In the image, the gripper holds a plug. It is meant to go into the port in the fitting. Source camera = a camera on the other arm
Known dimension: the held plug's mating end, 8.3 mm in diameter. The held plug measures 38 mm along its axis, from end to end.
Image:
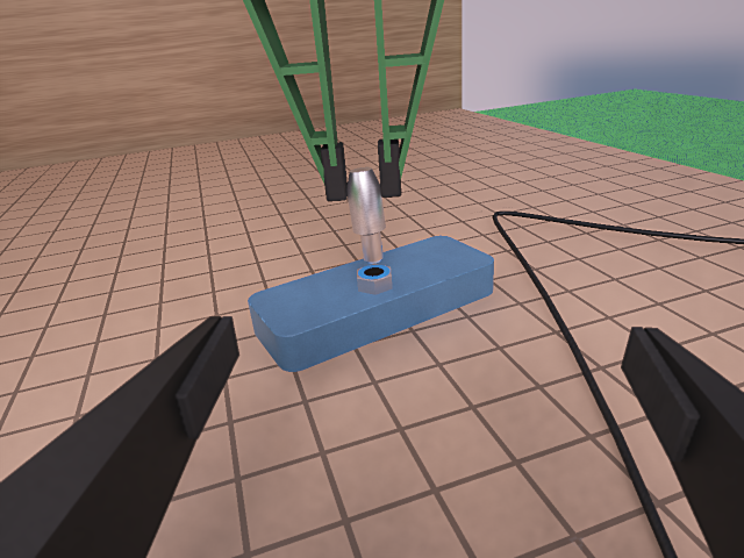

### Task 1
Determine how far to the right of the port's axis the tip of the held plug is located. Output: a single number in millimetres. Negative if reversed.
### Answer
0.4
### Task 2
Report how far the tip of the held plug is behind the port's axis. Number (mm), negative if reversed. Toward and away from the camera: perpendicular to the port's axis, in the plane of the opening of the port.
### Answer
-8.3
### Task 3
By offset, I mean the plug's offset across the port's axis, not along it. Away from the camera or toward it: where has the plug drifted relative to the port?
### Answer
Toward it
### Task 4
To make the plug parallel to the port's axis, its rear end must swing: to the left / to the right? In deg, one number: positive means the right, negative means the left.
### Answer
3
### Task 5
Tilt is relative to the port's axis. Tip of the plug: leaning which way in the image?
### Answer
Right
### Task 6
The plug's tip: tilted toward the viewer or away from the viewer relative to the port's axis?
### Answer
Toward
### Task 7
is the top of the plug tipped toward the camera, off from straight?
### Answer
no
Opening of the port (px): (374, 271)
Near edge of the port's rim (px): (374, 276)
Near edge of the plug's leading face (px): (374, 263)
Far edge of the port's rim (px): (373, 267)
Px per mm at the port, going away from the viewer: 1.0
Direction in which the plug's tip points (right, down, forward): [0.14, 0.91, 0.40]
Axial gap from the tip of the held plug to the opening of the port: 9.1 mm
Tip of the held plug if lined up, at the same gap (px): (372, 252)
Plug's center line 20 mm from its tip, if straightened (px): (370, 215)
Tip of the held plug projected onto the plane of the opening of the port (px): (375, 280)
